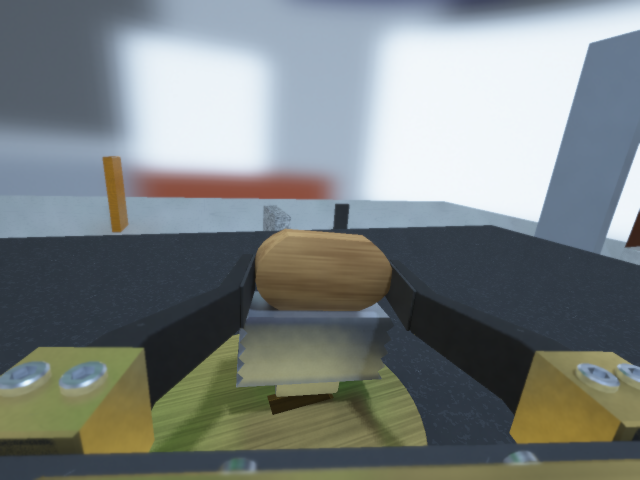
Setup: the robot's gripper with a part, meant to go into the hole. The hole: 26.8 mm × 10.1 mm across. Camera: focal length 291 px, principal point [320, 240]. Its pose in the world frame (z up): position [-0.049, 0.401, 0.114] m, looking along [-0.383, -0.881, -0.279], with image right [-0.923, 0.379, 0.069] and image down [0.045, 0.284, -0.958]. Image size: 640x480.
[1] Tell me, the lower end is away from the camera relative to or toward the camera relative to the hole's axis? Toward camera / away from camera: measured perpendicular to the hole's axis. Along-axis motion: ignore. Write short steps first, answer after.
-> Lower end at [305, 386], hole at [300, 396]
Gap along the axis ≈ 3.7 mm
Pushed straight in, it lands at [304, 393]
Its miss has a component of 3.3 px away from the camera
Scale that way ≈ 1.84 px/mm
Offset = 3.3 / 1.84 = 1.8 mm
Answer: away
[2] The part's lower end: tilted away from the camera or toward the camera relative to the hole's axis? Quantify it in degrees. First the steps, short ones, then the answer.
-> Lower end at [305, 386]
50 mm back along its center line: [321, 279]
If it were straight, that would be at [312, 280]
The difference has a component of 1.4 px away from the camera
At about 1.07 px/mm, that's 1.4 / 1.07 = 1.3 mm
Its tail end leans asin(1.3 / 50) = 1° that way, so its lower end points toward the camera
Answer: 1 deg toward
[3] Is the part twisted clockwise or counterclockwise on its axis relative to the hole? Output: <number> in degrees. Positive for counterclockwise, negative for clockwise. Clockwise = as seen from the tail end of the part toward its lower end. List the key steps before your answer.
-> Across its lower end, its midline runs from [276, 388] to [332, 385]
Matched to the hole, that would run from [276, 392] to [331, 381]
So it's rolled about 9° clockwise
Answer: -9
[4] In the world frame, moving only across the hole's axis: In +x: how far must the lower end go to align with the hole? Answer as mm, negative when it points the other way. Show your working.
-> Move right ≈ -1.6 mm, along [-0.93, 0.37, 0.00]
Move away from the camera ≈ -1.8 mm, along [-0.37, -0.93, 0.00]
x: -1.6 × -0.93 + -1.8 × -0.37 = 2.2 mm
Answer: 2.2
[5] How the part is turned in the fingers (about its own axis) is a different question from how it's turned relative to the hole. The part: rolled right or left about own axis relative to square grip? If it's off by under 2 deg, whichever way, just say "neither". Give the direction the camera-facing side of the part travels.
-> right
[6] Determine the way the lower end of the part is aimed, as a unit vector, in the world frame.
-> [0.08, 0.00, -1.00]
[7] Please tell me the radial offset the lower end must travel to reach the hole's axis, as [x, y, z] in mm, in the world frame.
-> [2.1, 1.1, 0.0]
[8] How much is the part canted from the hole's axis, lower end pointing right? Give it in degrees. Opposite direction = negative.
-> -4
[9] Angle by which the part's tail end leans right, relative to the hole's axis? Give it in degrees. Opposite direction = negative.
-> 4
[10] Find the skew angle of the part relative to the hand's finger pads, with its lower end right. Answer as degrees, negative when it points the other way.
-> -4
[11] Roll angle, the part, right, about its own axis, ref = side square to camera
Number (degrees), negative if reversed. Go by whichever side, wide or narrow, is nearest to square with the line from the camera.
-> 17
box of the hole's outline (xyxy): [267, 381, 334, 415]
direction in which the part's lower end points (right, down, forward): [-0.14, 0.96, 0.25]
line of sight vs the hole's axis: 45 deg
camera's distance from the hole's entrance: 14.2 cm
